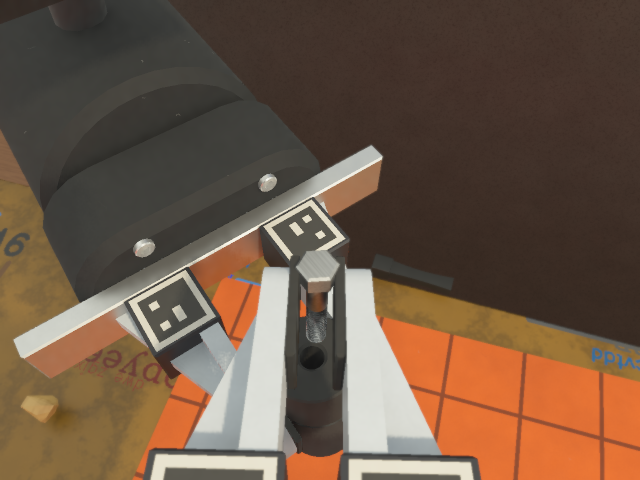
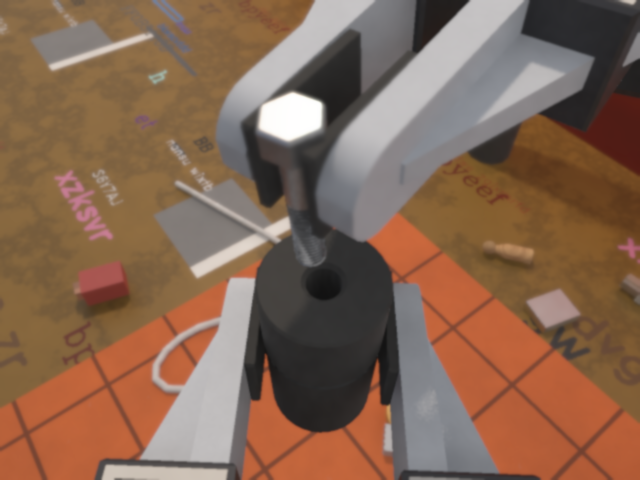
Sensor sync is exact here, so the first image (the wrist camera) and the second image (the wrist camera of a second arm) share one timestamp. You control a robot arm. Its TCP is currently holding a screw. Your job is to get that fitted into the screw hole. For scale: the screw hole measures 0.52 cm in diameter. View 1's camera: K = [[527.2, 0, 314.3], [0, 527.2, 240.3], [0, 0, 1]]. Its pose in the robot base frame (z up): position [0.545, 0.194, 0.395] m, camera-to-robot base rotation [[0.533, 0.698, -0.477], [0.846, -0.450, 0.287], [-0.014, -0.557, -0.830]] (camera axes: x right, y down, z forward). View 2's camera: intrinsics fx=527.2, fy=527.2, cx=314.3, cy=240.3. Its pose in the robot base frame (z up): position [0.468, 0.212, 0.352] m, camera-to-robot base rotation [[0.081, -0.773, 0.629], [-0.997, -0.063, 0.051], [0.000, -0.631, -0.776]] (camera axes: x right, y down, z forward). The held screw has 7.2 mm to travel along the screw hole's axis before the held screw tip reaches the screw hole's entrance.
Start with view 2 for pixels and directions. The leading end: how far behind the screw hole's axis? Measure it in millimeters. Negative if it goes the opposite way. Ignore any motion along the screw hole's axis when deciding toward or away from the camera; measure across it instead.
-0.3
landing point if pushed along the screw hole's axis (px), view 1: [317, 350]
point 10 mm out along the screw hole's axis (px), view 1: [308, 334]

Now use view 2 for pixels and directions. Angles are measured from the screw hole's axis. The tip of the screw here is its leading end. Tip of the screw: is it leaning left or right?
Right.

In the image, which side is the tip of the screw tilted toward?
Right
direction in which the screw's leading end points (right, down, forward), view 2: [0.08, 0.58, 0.81]
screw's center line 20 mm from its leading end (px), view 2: [294, 139]

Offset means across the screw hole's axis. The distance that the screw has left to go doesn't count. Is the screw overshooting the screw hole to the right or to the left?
left
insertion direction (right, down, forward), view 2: [0.00, 0.58, 0.81]
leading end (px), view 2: [311, 254]
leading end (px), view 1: [316, 334]
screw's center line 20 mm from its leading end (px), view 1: [317, 274]
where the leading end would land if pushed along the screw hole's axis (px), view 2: [311, 283]

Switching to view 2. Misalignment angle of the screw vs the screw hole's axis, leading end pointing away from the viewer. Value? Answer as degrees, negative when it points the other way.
0

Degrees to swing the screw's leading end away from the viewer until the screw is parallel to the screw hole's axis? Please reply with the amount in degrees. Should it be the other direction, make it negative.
0
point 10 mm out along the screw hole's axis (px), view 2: [325, 239]
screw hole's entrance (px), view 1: [311, 356]
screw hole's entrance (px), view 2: [324, 281]

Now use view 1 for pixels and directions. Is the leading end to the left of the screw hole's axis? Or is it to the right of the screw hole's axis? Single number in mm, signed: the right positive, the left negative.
1.4

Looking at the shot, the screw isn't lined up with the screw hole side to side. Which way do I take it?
Left
